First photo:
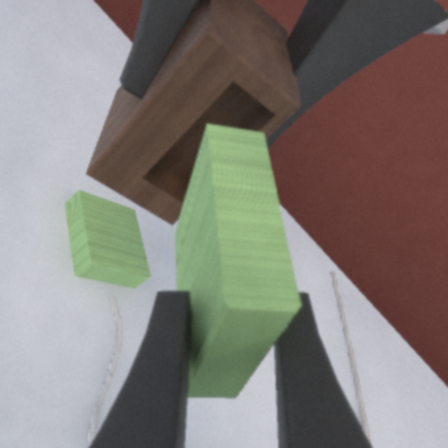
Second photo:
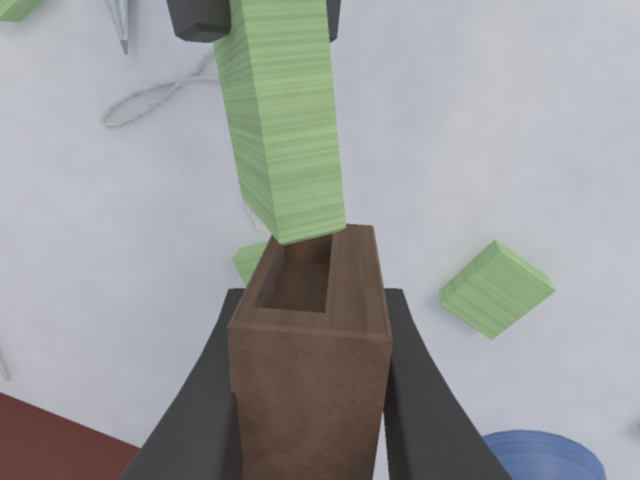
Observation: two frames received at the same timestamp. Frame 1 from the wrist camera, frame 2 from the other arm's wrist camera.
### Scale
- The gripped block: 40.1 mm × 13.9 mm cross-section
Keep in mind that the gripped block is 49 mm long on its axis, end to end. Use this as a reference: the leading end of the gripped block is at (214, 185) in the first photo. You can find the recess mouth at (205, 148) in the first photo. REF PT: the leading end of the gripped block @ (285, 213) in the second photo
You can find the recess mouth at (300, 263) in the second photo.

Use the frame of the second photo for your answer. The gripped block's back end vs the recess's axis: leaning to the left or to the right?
Left
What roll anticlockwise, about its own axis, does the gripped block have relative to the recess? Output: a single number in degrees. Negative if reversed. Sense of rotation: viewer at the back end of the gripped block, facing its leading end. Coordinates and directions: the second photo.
+26
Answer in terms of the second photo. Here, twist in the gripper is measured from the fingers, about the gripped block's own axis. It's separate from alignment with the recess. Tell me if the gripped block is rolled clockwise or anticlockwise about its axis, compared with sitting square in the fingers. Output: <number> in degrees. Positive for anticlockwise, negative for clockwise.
-15
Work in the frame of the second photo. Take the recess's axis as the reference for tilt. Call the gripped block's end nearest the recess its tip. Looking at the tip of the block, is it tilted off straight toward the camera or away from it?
Toward
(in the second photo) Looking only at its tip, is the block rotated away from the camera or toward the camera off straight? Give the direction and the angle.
Toward the camera, 2°
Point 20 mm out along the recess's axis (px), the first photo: (201, 193)
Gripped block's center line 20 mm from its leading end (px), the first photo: (221, 245)
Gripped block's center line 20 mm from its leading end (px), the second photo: (273, 129)
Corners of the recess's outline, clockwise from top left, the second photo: (284, 230), (332, 234), (325, 313), (253, 307)
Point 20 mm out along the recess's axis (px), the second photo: (302, 188)
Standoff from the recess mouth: 13 mm
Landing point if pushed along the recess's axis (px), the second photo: (285, 262)
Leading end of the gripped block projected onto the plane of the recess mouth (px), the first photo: (216, 155)
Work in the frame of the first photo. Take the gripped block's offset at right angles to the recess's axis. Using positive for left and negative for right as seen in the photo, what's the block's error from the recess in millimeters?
-3 mm
